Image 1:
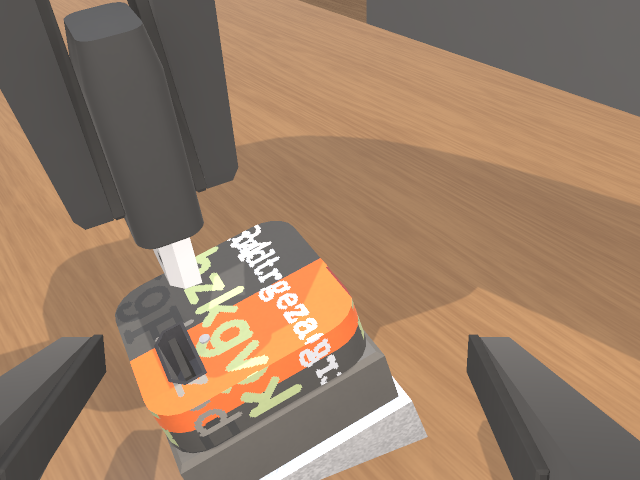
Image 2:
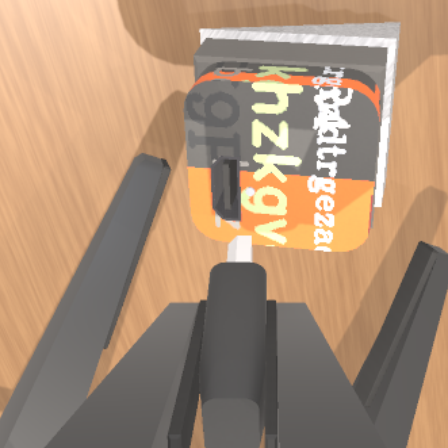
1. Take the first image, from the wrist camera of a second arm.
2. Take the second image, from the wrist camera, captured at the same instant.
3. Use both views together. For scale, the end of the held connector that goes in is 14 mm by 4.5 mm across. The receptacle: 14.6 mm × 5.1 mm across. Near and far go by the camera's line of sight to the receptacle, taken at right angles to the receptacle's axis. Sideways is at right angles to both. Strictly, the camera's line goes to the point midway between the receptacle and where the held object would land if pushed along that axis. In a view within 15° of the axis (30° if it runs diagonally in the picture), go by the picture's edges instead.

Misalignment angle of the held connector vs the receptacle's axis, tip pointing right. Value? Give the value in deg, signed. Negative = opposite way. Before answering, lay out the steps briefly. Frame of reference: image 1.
Tip at (176, 264)
30 mm back along its center line: (122, 88)
If it were straight, that would be at (86, 98)
The difference has a component of 36.4 px right
At about 7.64 px/mm, that's 36.4 / 7.64 = 4.8 mm
Its back end leans asin(4.8 / 30) = 9° that way, so its tip points left
=> -9
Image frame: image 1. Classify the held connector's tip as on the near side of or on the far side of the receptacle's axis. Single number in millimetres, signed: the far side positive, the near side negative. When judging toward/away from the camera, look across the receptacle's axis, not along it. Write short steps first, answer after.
Image 1: tip at (176, 264), receptacle at (177, 354)
Image 2: tip at (240, 264), receptacle at (225, 189)
Let g be the gap along the axis, d the offset away from image 1's camera, and s the offset to the right in image 1
s ≈ 7.0 mm
In image 1 it looks 12.2 mm out along the axis: 0.77 g + 0.64 d - 0.02 s = 12.2
In image 2 it looks 12.2 mm out along the axis: 0.54 g - 0.77 d - 0.35 s = 12.2
Solving: g = 20.1 mm, d = -4.9 mm
=> -4.9
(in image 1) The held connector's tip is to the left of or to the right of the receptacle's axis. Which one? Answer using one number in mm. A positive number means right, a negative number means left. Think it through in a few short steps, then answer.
Tip at (176, 264), receptacle at (177, 354)
Gap along the axis ≈ 20.1 mm
Pushed straight in, it lands at (222, 349)
Its miss has a component of 40.9 px right
Scale that way ≈ 5.85 px/mm
Offset = 40.9 / 5.85 = 7.0 mm
=> +7.0
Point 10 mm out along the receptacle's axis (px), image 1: (154, 315)
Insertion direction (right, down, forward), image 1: [0.28, 0.75, 0.60]
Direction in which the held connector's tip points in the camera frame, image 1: [0.12, 0.80, 0.59]
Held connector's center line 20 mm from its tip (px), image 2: (236, 337)
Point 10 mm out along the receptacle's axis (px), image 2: (215, 213)
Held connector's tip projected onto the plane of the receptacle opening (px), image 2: (259, 209)
